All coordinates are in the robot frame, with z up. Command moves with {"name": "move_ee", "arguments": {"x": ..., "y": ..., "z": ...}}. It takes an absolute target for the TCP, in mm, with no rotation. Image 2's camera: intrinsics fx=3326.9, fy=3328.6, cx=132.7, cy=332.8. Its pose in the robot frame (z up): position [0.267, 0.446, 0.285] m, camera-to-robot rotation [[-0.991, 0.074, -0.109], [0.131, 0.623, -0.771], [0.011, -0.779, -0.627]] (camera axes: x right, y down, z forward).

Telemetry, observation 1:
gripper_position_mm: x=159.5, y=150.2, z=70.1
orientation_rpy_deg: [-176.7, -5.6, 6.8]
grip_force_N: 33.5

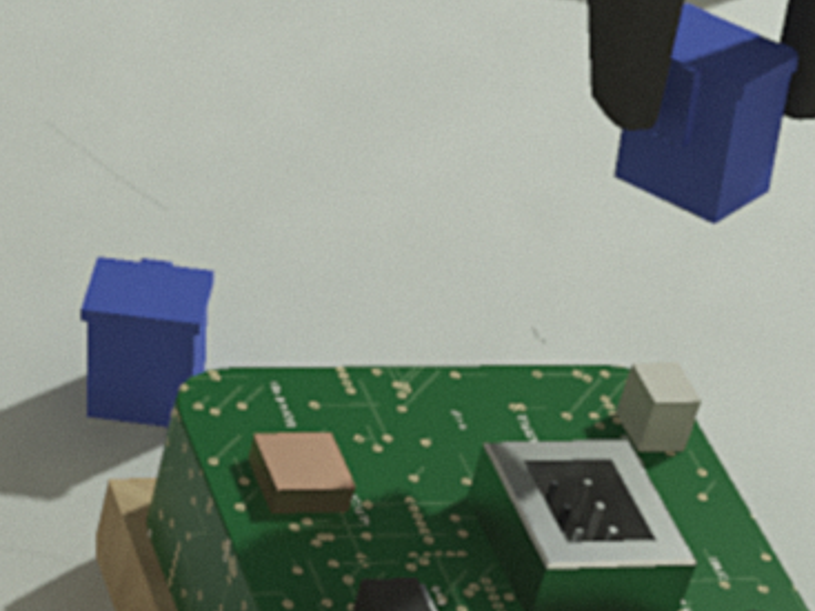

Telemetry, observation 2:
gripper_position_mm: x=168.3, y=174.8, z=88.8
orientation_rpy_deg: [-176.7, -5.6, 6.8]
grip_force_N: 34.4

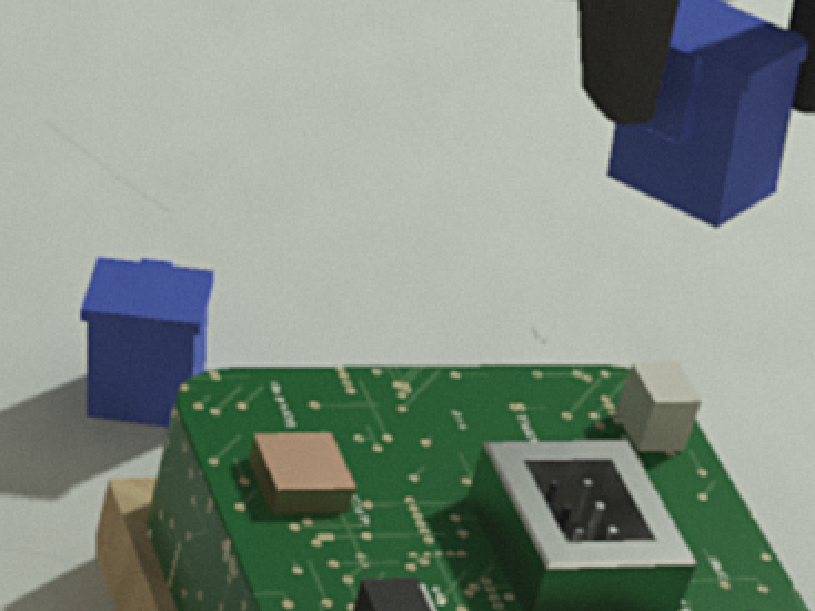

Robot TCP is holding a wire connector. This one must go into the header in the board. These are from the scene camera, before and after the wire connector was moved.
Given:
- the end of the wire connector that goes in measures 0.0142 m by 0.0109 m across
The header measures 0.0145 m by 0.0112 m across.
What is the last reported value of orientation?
[-176.7, -5.6, 6.8]
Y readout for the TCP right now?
174.8 mm
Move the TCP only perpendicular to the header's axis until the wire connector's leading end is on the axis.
{"name": "move_ee", "arguments": {"x": 166.2, "y": 171.8, "z": 88.4}}
